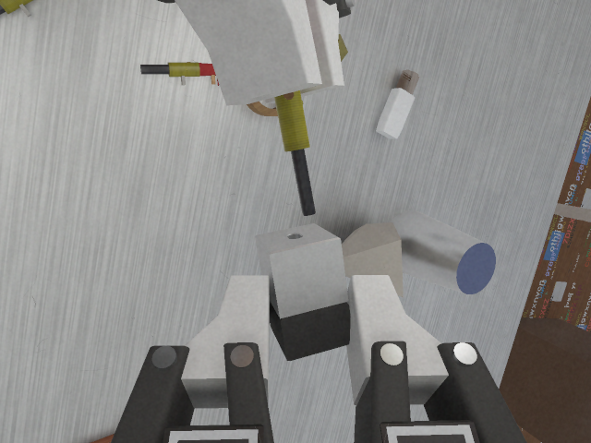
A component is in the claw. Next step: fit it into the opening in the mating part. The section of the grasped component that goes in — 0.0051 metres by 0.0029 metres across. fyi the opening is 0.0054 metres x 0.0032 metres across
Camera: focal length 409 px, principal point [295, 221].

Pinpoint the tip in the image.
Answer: [309, 213]
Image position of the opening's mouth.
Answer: [294, 236]
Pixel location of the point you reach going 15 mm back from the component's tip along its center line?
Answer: [297, 149]
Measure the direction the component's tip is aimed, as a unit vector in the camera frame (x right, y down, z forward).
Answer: [0.18, 0.96, 0.20]
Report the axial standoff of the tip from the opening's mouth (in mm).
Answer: 6.2 mm
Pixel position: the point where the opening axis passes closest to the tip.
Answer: [290, 211]
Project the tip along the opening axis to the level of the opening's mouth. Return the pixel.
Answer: [312, 238]
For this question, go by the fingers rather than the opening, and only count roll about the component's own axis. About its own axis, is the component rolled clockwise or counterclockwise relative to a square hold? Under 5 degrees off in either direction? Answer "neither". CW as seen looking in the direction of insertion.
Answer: counterclockwise
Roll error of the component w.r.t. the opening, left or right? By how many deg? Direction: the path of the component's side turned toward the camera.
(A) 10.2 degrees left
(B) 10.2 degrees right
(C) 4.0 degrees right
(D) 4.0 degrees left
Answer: A
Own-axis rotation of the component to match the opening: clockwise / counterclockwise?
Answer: counterclockwise
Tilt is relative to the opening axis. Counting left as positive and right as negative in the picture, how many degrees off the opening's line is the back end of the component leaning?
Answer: 2.3°
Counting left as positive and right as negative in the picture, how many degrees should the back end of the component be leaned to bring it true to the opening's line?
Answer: -2.3°
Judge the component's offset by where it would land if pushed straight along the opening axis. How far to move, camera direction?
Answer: 5.1 mm away from the camera.
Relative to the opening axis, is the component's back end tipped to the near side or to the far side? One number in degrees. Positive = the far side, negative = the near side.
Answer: 0.5
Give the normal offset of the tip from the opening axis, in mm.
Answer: 6.6 mm
